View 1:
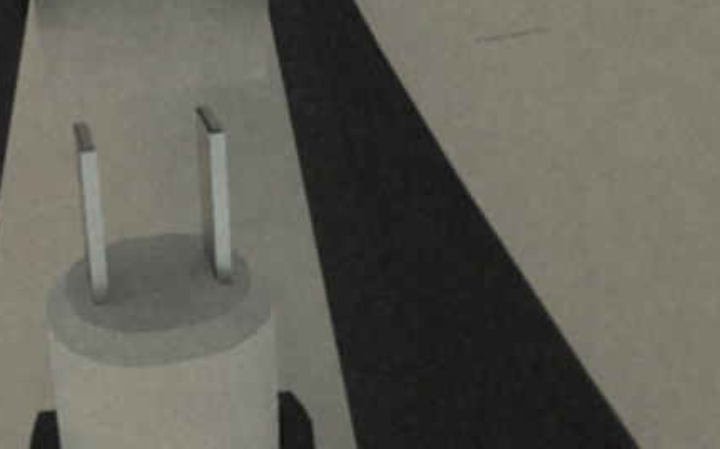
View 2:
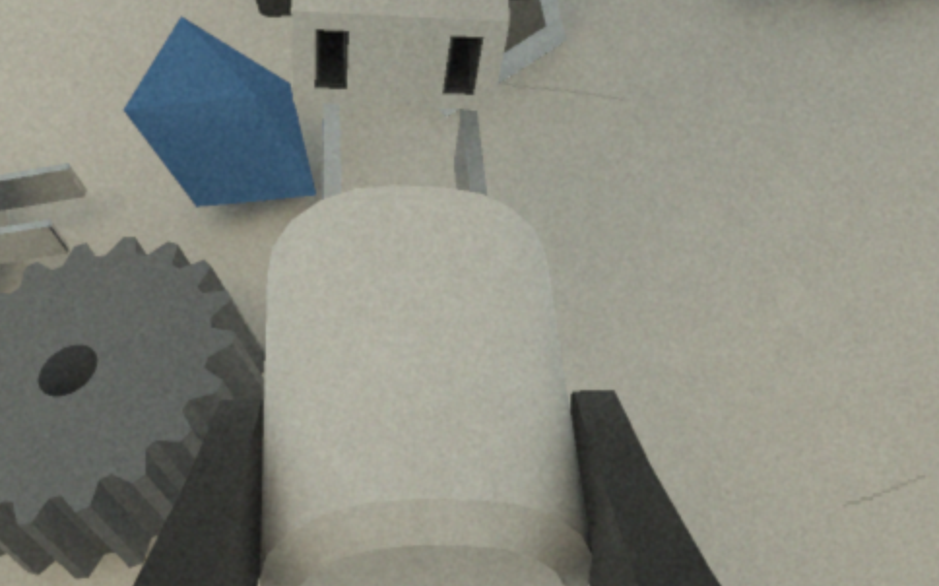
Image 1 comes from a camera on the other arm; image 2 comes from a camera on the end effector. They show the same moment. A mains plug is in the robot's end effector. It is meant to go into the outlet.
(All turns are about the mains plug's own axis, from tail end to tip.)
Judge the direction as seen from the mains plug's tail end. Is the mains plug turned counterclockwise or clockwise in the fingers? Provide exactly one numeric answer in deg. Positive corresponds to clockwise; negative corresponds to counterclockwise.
6

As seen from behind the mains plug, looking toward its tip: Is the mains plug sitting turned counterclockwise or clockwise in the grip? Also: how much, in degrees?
Clockwise, 6°

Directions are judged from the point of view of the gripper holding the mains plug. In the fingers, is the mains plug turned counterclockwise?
No

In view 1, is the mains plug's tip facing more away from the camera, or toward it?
Toward

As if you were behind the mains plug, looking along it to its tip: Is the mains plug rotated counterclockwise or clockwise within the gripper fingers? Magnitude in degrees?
Clockwise, 6°
